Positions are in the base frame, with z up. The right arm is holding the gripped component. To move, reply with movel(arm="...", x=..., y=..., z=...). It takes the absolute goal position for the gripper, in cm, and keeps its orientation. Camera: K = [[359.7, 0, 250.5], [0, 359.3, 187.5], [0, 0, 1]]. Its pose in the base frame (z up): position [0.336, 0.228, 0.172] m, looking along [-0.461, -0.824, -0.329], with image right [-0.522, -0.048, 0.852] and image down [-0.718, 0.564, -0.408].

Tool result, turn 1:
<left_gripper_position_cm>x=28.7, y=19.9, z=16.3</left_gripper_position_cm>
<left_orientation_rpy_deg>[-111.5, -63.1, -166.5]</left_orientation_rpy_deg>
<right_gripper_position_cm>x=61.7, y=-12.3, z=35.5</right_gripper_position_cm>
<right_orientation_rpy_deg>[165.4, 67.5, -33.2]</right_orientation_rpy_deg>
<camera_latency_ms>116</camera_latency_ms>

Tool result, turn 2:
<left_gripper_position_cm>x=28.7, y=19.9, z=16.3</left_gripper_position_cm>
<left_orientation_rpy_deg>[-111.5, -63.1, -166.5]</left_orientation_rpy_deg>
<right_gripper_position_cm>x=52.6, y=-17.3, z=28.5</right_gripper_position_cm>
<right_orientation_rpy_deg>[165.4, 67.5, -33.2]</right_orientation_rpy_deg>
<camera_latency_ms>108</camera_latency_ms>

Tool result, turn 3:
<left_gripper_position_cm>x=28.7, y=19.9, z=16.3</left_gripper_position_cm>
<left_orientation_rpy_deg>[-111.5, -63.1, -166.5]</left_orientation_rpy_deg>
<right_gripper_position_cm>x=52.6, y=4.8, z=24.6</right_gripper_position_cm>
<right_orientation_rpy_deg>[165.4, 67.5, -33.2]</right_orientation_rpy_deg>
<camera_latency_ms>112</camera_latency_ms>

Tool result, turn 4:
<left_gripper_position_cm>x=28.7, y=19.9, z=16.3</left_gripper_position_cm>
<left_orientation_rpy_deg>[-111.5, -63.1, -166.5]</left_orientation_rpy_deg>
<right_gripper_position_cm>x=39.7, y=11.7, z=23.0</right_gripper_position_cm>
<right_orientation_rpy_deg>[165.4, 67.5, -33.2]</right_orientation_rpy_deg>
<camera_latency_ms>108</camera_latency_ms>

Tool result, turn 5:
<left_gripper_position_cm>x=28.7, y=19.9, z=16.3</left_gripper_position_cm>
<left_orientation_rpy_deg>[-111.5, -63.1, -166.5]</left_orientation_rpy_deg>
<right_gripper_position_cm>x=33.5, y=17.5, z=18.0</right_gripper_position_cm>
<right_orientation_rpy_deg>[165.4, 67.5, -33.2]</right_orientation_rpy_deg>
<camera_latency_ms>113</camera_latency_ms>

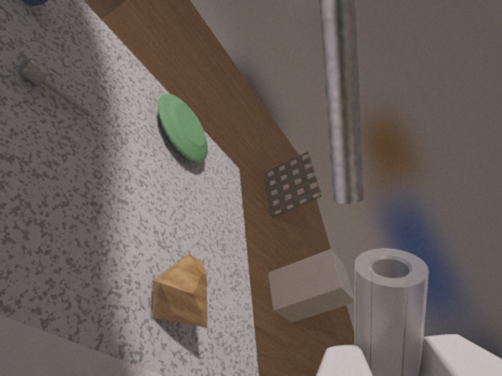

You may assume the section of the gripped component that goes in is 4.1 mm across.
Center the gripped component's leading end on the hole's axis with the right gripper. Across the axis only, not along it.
movel(arm="right", x=33.5, y=18.1, z=18.4)
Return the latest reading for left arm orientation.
[-111.5, -63.1, -166.5]
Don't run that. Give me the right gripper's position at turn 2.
x=52.6, y=-17.3, z=28.5
